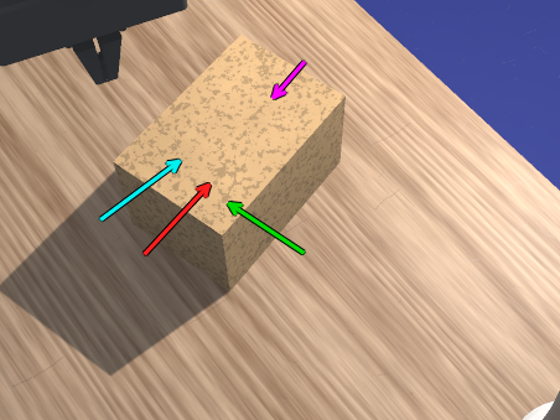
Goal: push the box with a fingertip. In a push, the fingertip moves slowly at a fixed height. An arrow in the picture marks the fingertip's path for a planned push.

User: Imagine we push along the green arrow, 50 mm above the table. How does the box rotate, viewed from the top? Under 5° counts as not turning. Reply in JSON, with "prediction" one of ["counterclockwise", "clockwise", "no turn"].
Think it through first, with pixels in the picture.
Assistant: The push goes from (302, 252) to (229, 204).
In the picture, it goes mostly left.
The center of mass is at (235, 161). Projected to the push's height, it's at (234, 155).
The push's line passes below the center of mass.
Pushing left, below the center of mass, turns it clockwise.
Answer: {"prediction": "clockwise"}
